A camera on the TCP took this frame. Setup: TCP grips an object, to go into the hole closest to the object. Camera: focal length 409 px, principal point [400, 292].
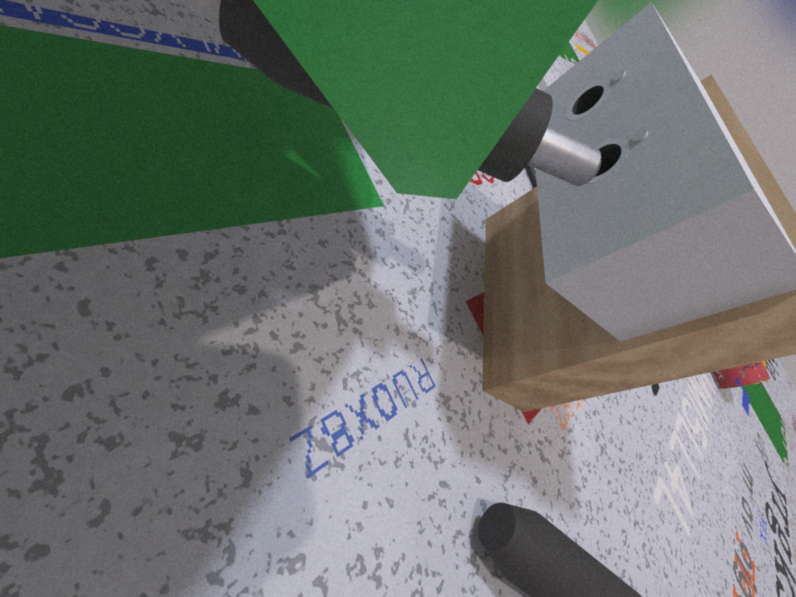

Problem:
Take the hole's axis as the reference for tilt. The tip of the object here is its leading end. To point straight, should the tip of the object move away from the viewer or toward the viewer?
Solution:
away
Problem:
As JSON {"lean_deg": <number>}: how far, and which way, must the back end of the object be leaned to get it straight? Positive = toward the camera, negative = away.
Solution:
{"lean_deg": 6}
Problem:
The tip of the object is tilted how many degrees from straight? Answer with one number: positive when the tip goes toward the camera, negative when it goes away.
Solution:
+6°
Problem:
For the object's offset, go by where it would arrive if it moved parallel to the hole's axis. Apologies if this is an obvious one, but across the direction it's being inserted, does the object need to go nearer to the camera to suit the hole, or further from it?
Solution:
further
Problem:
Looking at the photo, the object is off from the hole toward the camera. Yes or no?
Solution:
Yes
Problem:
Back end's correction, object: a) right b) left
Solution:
a
